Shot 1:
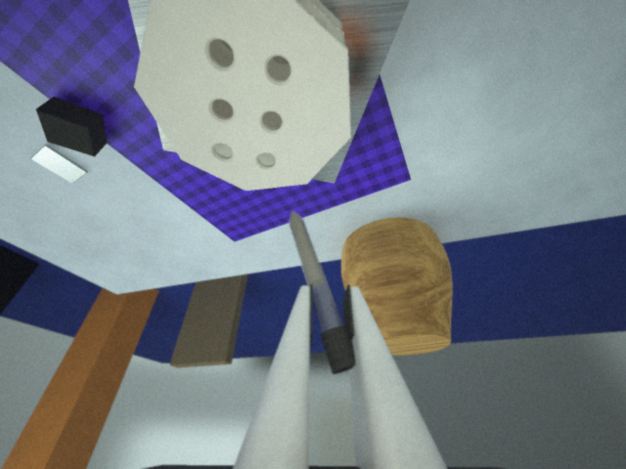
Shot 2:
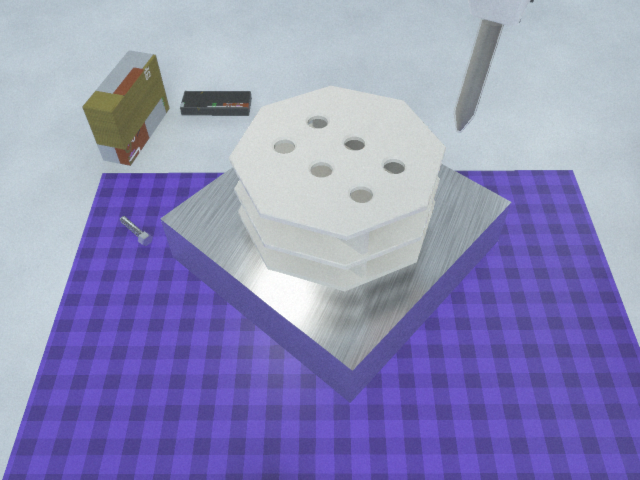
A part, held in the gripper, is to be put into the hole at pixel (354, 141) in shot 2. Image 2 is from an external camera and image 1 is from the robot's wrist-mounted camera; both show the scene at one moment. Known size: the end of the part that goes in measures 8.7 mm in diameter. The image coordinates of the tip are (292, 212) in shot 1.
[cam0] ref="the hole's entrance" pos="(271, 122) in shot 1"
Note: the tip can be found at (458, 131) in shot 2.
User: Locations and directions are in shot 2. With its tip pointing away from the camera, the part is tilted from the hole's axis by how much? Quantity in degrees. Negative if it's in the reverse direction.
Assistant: -16
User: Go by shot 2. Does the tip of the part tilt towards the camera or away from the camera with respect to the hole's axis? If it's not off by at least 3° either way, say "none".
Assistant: towards
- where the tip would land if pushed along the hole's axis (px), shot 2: (452, 161)
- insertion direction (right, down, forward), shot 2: [0.01, 0.63, 0.78]
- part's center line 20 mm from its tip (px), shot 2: (472, 85)
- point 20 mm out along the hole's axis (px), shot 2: (356, 105)
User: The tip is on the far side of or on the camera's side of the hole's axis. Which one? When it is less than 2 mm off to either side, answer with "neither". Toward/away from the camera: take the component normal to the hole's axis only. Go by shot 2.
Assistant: camera's side
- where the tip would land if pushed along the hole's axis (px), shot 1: (294, 191)
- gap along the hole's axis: 16.5 mm
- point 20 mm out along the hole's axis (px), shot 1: (266, 147)
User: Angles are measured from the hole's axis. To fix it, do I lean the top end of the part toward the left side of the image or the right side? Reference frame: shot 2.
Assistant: Left side
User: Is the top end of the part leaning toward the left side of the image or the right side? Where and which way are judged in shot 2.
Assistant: Right side
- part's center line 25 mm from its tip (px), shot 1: (305, 248)
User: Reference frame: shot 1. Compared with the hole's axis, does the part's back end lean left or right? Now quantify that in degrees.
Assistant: 17° right
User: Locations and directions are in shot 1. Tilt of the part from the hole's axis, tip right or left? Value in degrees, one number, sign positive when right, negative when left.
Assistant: -17
